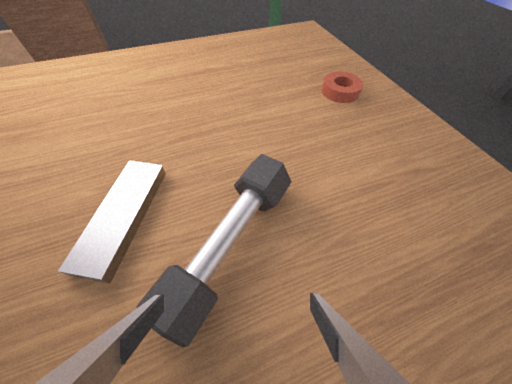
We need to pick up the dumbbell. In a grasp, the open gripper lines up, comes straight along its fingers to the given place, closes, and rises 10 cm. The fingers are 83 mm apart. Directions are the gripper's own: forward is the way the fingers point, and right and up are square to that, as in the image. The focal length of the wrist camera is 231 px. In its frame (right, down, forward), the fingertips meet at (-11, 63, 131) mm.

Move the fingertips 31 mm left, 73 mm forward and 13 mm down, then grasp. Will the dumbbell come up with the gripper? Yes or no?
No

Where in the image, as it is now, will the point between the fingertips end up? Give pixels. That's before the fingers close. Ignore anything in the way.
(208, 276)

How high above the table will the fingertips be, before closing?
22 mm

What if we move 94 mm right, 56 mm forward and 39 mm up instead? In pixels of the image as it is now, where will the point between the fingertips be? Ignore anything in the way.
(357, 220)
